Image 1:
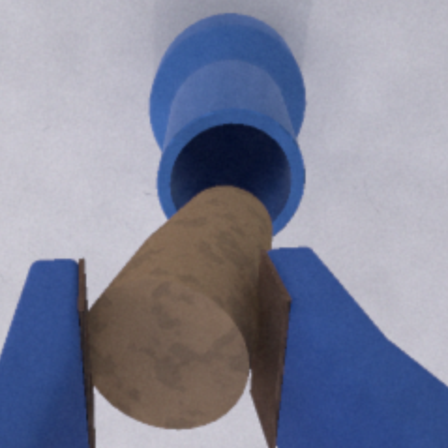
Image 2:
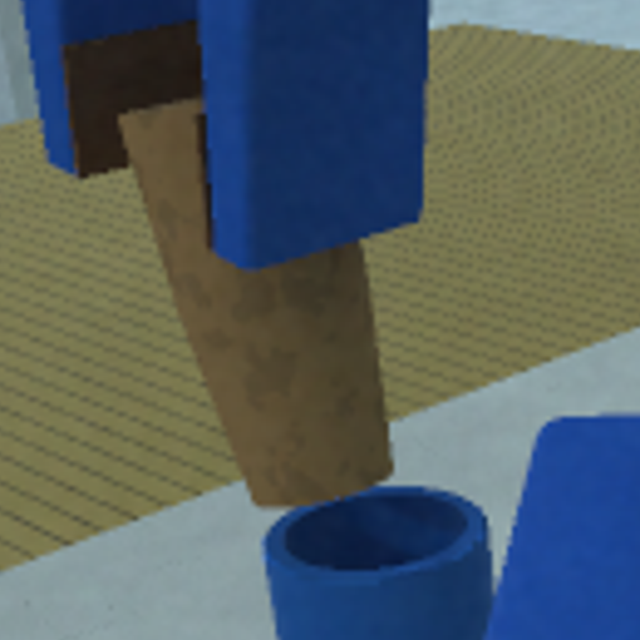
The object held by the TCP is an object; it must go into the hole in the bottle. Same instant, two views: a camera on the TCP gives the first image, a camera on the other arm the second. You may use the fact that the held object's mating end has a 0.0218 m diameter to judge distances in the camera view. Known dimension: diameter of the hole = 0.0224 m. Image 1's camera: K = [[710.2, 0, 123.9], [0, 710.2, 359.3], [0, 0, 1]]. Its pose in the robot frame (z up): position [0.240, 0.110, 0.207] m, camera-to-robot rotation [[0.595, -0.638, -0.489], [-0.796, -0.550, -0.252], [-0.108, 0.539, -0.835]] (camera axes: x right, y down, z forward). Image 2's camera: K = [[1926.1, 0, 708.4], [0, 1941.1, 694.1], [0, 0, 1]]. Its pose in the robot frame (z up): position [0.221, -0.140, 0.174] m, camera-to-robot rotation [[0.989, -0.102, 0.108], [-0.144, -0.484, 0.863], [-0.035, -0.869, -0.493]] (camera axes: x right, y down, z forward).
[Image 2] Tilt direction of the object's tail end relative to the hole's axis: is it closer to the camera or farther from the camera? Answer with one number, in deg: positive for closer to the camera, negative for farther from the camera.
-10

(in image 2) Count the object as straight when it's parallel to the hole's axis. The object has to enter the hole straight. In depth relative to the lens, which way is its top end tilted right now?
Away from the lens

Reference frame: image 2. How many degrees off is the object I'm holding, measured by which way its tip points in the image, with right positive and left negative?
6°

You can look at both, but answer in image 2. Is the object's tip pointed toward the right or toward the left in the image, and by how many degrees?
Toward the right, 6°

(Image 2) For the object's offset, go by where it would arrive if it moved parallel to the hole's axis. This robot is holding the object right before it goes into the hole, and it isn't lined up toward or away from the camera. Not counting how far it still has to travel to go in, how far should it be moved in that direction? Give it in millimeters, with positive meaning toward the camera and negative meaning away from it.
-3.0 mm

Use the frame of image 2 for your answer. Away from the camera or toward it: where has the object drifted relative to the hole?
Toward it

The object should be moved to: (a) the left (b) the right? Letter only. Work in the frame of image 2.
b
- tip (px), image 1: (225,231)
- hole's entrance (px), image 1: (230,184)
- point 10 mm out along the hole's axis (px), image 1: (230,203)
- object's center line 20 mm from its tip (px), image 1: (202,278)
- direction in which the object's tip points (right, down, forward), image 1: [0.30, -0.52, 0.80]
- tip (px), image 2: (323,485)
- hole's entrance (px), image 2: (375,530)
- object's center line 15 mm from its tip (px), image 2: (291,360)
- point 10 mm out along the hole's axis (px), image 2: (365,453)
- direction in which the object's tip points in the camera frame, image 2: [0.18, 0.92, 0.36]
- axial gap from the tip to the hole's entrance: 7.8 mm
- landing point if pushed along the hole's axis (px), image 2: (332,545)
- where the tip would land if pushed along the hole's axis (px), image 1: (225,215)

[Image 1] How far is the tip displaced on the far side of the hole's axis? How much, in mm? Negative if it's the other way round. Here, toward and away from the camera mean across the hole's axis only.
6.0

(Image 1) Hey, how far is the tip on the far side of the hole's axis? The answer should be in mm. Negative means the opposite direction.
6.0
